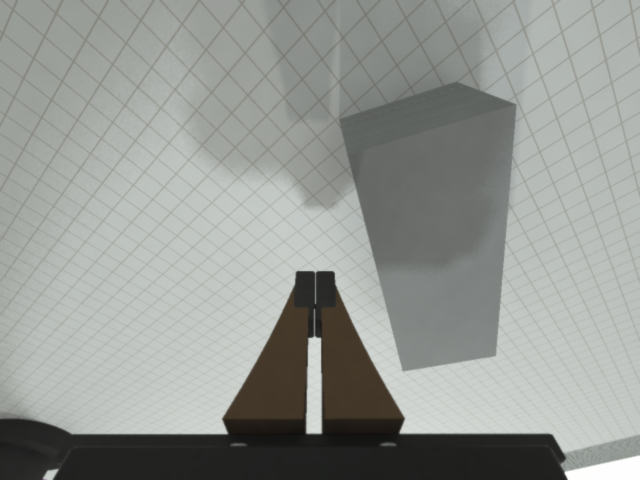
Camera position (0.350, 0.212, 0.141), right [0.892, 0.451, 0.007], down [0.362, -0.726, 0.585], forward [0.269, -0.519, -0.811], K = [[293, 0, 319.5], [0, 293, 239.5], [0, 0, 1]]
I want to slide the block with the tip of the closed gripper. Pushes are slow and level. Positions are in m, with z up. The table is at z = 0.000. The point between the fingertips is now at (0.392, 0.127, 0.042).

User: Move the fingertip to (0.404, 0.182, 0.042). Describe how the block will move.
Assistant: It slides, and turns clockwise by about 20° (seen from above).
